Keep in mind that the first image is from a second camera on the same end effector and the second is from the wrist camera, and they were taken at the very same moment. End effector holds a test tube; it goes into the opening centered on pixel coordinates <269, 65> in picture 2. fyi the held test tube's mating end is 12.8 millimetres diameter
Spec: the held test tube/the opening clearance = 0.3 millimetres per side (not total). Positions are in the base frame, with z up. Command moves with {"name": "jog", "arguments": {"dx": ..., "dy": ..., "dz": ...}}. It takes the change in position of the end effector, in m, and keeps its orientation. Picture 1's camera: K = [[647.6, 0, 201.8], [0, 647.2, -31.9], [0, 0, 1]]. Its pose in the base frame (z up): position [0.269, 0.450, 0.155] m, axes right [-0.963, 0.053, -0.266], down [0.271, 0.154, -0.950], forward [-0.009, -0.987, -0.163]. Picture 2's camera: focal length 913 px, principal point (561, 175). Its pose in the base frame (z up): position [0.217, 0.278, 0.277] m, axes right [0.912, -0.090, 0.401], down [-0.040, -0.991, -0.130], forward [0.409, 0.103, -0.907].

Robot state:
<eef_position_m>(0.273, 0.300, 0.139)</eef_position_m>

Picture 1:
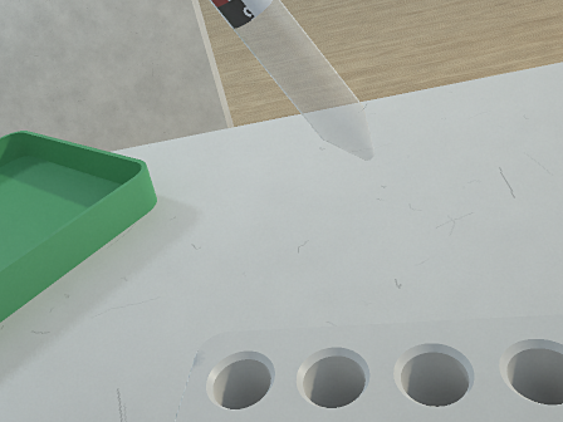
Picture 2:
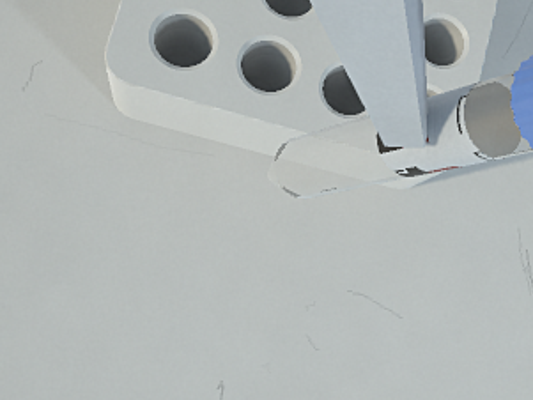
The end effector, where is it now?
(0.273, 0.300, 0.139)

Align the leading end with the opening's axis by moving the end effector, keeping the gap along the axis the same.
{"name": "jog", "arguments": {"dx": 0.004, "dy": 0.032, "dz": 0.000}}
